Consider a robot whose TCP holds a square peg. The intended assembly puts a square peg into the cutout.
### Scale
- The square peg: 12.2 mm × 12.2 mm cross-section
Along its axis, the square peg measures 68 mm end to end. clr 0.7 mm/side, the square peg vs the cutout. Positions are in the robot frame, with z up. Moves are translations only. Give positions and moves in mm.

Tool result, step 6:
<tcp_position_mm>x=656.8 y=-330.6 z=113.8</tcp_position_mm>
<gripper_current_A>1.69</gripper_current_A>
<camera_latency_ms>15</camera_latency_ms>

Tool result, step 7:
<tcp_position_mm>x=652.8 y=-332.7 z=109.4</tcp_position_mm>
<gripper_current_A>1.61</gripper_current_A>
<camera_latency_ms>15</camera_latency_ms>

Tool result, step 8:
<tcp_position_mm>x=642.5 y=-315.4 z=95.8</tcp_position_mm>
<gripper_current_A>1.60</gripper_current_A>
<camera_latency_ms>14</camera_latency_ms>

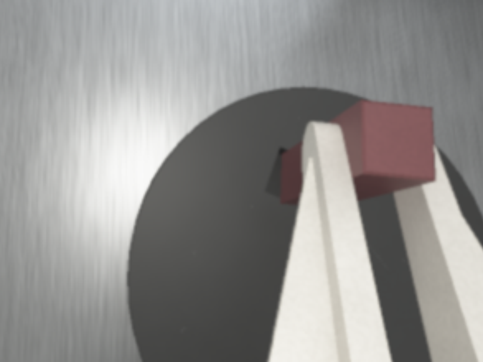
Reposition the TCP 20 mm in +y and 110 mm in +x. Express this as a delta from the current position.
x=110.0 y=20.0 z=0.0
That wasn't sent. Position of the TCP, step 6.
x=656.8 y=-330.6 z=113.8
